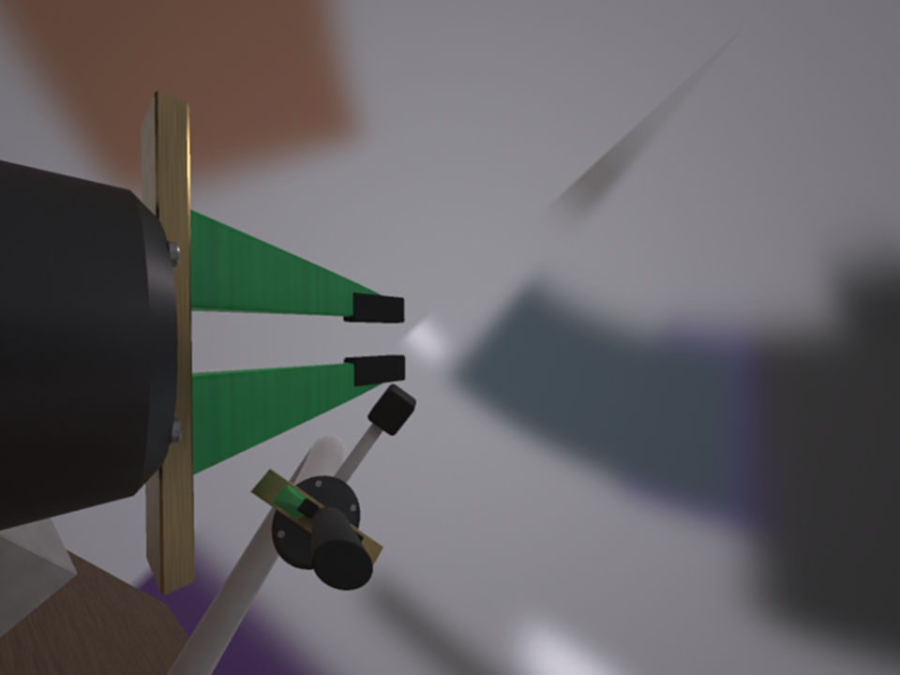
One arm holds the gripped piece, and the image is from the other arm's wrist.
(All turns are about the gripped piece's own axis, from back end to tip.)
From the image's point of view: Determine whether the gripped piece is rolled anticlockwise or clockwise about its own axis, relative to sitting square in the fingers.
anticlockwise
